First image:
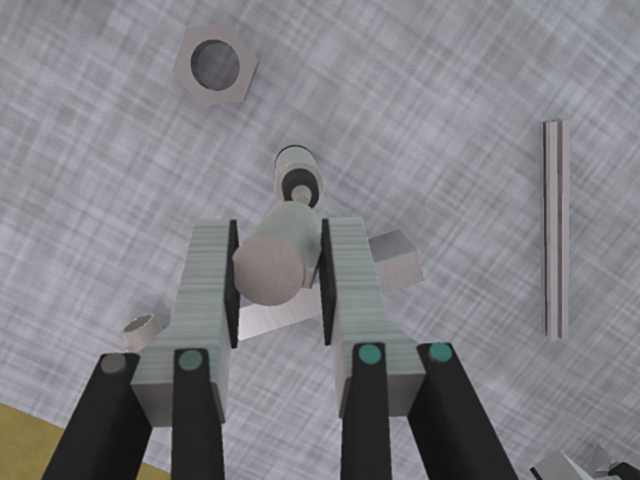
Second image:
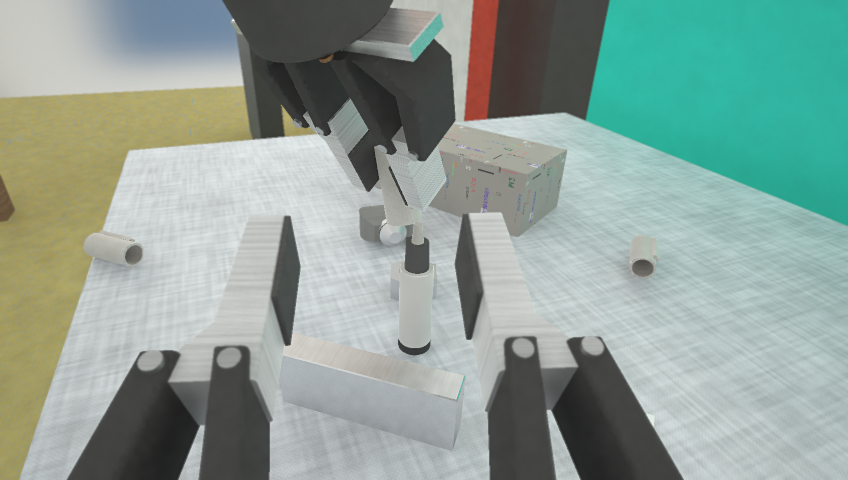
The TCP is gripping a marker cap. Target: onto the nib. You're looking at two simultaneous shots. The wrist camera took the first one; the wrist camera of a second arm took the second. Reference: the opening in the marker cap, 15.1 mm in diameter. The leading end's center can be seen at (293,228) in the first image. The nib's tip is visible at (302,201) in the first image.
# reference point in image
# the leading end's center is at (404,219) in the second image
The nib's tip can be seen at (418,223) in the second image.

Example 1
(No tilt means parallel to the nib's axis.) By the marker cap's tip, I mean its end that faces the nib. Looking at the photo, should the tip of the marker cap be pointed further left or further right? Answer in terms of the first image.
It should be pointed further left.
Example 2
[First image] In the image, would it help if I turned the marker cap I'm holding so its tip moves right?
No
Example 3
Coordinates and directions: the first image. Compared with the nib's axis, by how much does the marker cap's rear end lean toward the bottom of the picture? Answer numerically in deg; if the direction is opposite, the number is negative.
0
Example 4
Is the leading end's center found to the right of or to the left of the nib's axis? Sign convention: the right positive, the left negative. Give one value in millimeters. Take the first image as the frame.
-3
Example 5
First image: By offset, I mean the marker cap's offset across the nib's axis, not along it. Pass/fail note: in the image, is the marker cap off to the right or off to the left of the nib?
Off to the left
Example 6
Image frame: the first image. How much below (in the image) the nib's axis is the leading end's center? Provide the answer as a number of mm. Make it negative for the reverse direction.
8
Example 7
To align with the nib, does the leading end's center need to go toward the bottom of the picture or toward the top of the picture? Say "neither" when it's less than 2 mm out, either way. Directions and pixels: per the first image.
up
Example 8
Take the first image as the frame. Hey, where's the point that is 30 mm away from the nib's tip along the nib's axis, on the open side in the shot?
(307,225)
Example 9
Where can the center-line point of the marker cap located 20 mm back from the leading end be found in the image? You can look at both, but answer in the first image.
(281,247)
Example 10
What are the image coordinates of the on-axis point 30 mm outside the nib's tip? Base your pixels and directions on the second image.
(420,170)
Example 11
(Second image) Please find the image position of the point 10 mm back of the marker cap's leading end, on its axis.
(401,201)
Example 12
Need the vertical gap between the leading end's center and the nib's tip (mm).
5
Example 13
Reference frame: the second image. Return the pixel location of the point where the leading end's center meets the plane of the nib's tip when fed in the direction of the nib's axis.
(404,227)
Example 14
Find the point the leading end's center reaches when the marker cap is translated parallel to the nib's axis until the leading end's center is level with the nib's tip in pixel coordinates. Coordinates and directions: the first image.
(292,224)
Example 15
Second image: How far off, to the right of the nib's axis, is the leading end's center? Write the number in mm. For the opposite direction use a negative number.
-7
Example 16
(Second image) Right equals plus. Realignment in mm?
7 mm
